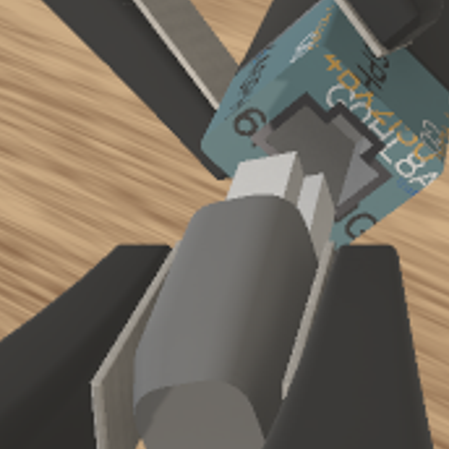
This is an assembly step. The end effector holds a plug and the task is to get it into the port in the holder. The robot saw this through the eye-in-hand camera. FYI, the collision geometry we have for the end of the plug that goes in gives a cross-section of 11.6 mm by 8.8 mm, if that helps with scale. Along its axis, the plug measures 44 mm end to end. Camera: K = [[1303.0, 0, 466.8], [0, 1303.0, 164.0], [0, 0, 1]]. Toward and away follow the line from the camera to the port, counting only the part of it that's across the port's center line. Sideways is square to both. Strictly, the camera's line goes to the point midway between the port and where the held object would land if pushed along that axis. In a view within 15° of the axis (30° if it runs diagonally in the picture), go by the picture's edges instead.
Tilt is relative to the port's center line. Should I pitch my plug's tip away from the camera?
No.

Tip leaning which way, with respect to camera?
Away from the camera.

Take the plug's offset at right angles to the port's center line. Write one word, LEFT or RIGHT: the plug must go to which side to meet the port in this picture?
RIGHT

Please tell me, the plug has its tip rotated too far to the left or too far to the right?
Too far to the left.

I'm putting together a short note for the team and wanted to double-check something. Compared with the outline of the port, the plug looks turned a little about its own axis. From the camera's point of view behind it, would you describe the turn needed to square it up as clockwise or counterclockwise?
Counterclockwise

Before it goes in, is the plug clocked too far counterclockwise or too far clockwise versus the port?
clockwise

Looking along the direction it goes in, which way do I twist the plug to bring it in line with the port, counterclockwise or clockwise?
Twist it 29° counterclockwise.

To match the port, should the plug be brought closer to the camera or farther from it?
Closer
